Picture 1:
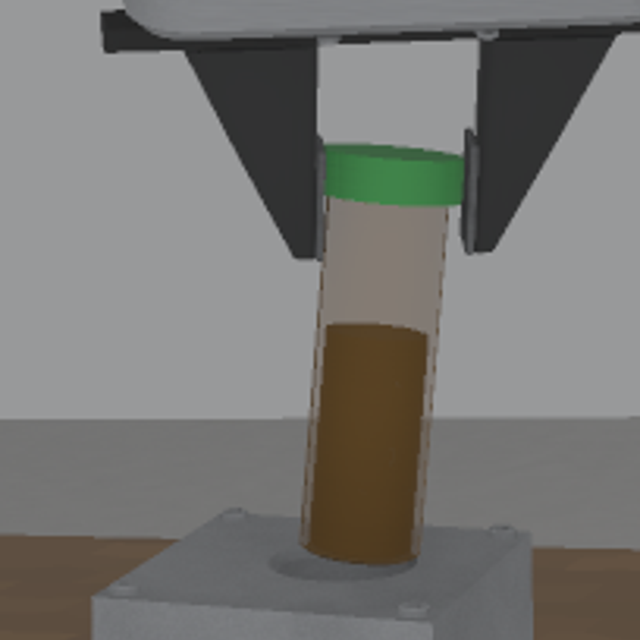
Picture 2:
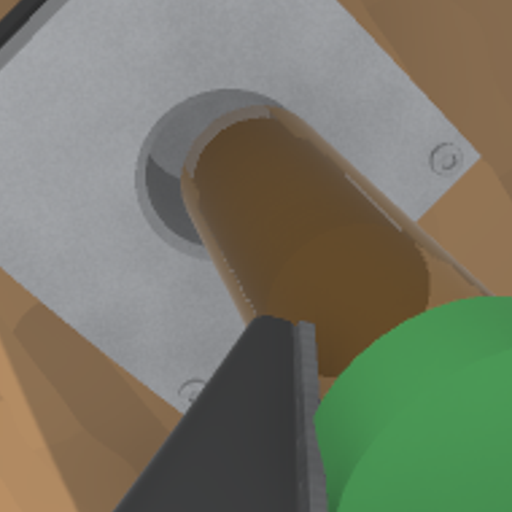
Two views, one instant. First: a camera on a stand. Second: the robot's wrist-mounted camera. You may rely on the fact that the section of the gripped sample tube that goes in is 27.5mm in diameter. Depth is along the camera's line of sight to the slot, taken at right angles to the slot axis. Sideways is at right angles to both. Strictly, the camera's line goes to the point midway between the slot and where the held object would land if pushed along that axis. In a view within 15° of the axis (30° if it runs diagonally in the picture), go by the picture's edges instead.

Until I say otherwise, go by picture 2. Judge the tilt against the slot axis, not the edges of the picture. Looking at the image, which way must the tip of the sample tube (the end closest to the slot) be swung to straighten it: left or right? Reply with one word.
right
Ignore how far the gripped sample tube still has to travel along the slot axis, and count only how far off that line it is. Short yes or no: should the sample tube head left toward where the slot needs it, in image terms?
Yes
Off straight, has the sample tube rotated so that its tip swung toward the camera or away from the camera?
Toward the camera
